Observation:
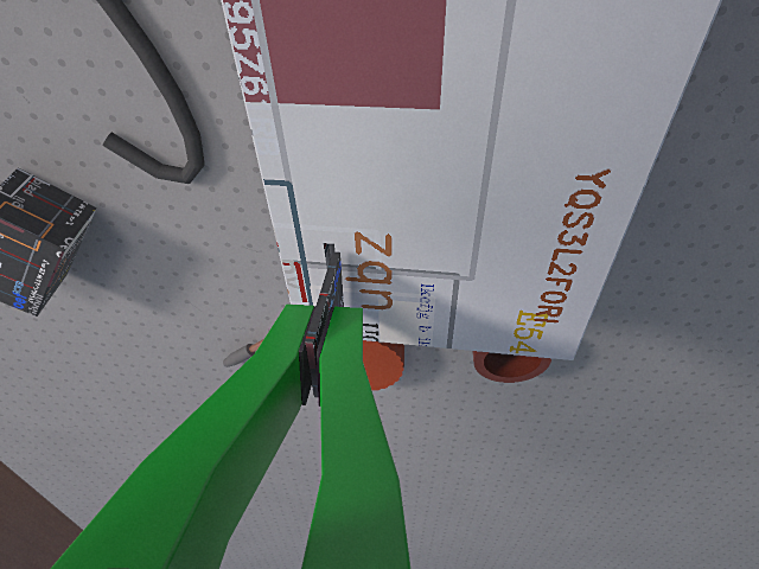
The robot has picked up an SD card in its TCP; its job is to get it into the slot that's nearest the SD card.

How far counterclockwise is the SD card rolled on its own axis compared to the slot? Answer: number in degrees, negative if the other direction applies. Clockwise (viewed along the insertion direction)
-2
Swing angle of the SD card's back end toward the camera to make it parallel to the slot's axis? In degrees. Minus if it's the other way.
0
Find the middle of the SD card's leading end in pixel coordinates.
(338, 281)
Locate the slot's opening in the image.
(332, 275)
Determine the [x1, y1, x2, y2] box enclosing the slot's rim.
[323, 243, 341, 304]
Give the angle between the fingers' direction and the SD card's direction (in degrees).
19°
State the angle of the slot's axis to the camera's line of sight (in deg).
46°
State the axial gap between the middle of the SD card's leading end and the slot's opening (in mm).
2.3 mm
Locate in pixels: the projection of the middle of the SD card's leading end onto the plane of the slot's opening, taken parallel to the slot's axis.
(340, 276)
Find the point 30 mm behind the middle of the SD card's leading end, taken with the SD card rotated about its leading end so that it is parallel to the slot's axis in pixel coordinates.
(315, 365)
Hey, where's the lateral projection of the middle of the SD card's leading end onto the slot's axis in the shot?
(331, 280)
